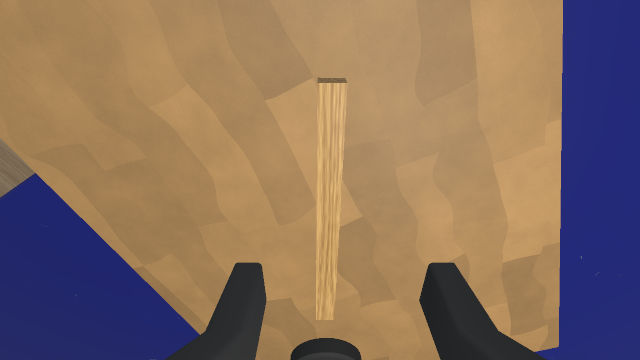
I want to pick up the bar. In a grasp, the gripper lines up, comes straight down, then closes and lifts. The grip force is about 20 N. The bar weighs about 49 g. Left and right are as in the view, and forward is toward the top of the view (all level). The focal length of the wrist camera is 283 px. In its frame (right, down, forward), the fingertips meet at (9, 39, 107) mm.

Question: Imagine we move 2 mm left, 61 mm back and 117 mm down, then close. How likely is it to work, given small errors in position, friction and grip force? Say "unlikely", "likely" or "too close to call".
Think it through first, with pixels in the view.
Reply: Open fingertips: (292, 221) and (364, 221)
Their height above the table: 12 mm
Way in: clear.
The fingers overlap it by 6 mm from their tips.
Width at the pads: 18 mm
Once gripped, the pads press on it head-on.
Weight: about 49 g
Center of mass: (327, 223), 5 mm horizontally from the middle of where it's gripped
The pads can hold that.
Answer: likely

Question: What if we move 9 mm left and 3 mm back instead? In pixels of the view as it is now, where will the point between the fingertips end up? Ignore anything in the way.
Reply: (318, 289)

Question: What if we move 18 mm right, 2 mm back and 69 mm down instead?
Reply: (366, 192)

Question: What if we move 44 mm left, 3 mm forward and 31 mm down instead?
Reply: (245, 225)

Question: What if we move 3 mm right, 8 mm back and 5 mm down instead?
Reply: (348, 287)

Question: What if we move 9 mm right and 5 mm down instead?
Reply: (366, 273)

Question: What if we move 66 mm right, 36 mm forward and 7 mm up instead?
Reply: (574, 217)

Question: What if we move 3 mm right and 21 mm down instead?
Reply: (347, 245)

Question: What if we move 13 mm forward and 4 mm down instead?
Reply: (344, 251)
